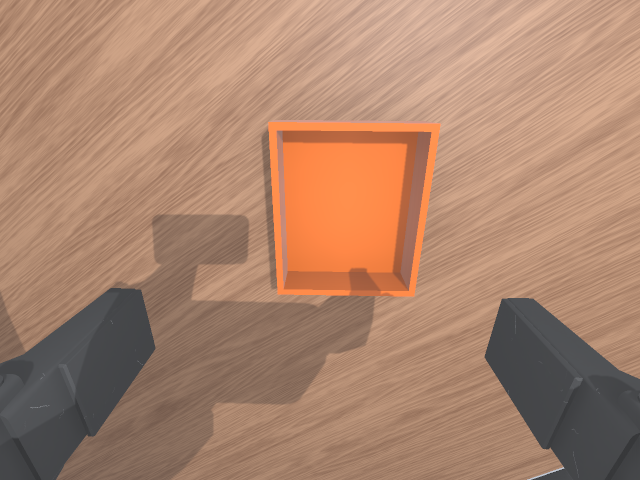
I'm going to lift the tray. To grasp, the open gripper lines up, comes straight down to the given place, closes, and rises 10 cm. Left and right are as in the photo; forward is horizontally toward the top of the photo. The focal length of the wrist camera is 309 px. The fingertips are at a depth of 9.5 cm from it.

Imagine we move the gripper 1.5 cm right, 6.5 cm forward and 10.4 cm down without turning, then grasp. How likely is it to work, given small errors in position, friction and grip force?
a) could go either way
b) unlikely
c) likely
b

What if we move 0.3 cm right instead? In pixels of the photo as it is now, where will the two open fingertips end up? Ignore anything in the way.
(158, 319) and (500, 328)

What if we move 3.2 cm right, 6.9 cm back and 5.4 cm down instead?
(285, 359) and (475, 363)

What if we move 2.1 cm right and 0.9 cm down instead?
(225, 302) and (541, 310)
